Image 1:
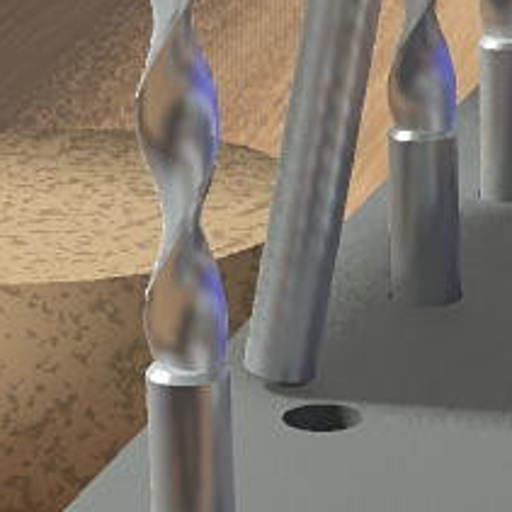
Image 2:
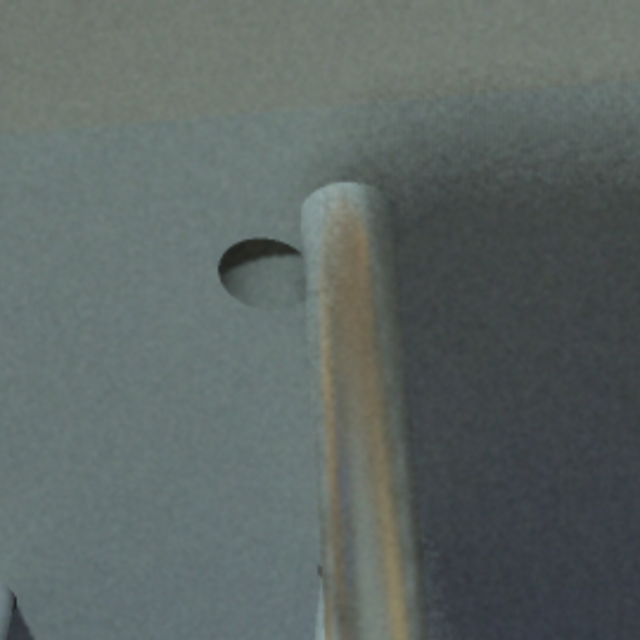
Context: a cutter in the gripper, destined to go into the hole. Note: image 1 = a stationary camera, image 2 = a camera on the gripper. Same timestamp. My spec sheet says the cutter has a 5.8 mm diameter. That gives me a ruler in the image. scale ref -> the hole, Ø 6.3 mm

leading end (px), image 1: [278, 376]
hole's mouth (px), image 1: [322, 417]
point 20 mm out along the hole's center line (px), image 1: [314, 176]
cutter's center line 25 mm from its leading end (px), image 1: [329, 83]
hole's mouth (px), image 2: [266, 275]
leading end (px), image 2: [346, 206]
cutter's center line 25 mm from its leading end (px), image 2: [371, 550]
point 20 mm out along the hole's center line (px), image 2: [234, 506]
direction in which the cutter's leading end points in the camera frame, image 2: [-0.11, -0.89, 0.44]
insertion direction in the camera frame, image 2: [0.00, -0.81, 0.58]
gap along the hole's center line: 0.6 mm
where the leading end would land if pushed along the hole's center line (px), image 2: [347, 200]
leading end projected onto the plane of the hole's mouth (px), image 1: [278, 383]

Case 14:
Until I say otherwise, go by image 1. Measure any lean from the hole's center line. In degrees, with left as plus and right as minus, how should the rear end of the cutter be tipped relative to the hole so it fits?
+11°

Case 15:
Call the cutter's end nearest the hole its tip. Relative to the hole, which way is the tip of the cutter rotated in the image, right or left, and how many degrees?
Left, 11 degrees

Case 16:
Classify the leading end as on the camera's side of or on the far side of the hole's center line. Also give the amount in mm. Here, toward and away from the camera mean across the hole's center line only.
far side, 7.9 mm

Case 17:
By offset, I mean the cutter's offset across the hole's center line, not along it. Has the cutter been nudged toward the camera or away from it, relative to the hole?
Away from it
